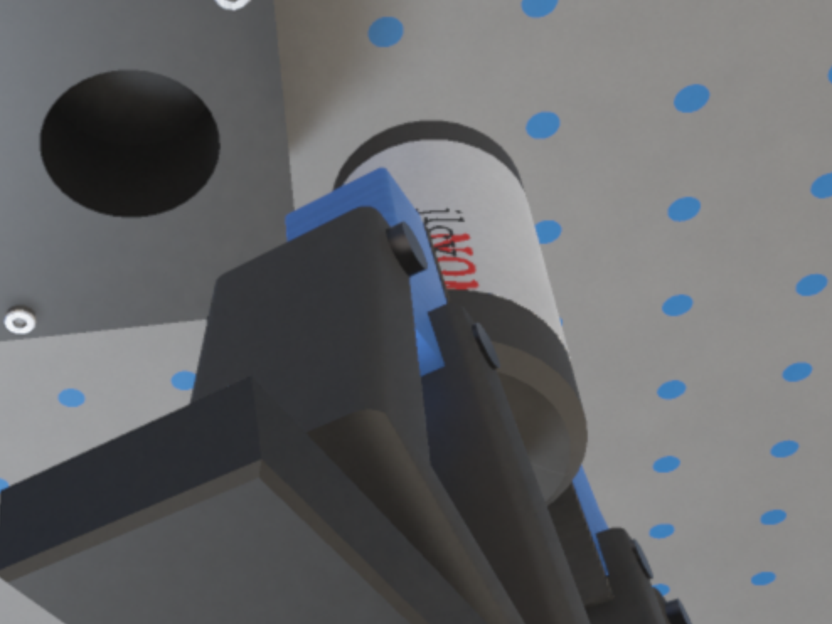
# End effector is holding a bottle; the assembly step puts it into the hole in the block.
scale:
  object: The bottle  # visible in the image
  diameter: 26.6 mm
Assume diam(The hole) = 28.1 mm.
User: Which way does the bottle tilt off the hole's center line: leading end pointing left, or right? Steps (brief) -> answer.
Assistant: Leading end at [424, 198]
10 mm back along its center line: [429, 233]
If it were straight, that would be at [437, 243]
The difference has a component of 8.0 px left
At about 7.53 px/mm, that's 8.0 / 7.53 = 1.1 mm
Its rear end leans asin(1.1 / 10) = 6° that way, so its leading end points right
Answer: right
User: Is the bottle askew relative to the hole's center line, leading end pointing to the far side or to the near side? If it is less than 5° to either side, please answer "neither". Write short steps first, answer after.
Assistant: If it were straight, the bottle would be seen about 39° from end-on
It's seen about 29° from end-on
Its rear end leans 39 - 29 = 10° to the near side, so its leading end points to the far side
Answer: far side
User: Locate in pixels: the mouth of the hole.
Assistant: [129, 147]
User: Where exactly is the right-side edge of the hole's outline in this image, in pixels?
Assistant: [219, 135]
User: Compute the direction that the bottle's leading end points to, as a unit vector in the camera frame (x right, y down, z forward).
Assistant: [0.15, -0.51, 0.84]
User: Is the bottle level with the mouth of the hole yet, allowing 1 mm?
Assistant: no
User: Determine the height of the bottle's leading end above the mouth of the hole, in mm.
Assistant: 15.6
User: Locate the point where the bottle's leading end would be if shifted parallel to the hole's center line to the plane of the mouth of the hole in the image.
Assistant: [407, 135]
